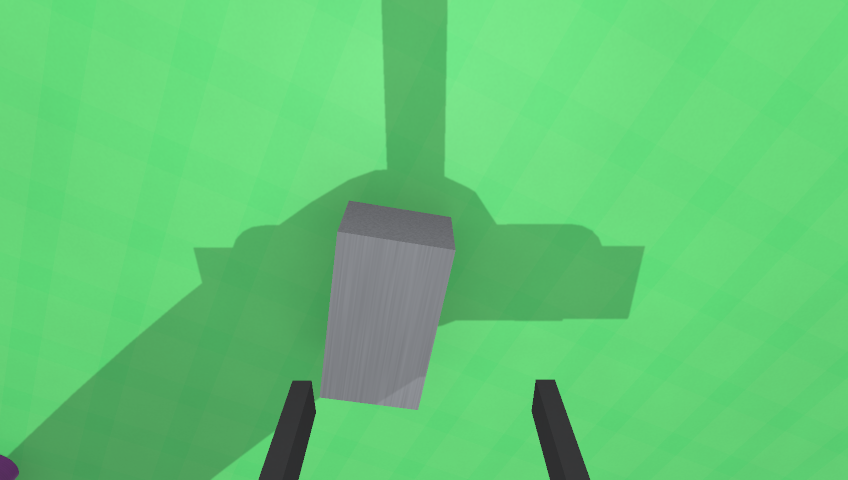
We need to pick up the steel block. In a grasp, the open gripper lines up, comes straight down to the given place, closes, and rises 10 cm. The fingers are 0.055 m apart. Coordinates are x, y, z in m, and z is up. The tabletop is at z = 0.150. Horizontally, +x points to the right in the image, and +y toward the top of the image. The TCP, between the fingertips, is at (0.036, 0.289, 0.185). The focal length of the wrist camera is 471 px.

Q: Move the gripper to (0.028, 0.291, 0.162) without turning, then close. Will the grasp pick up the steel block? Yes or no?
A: Yes
